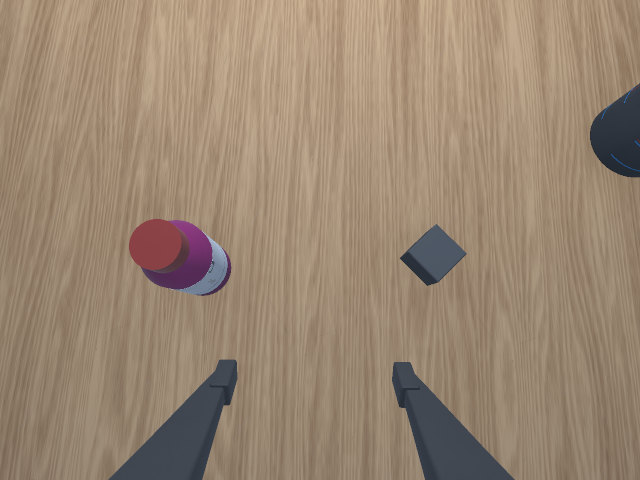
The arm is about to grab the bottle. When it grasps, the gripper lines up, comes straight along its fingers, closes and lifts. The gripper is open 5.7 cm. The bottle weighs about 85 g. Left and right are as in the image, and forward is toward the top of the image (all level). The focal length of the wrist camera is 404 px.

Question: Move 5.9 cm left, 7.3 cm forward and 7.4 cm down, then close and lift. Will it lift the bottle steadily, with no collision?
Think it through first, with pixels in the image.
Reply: Open fingertips: [164, 223] and [262, 225]
Their height above the table: 8.6 cm
Way in: a finger hits the bottle at [150, 239].
Answer: No.
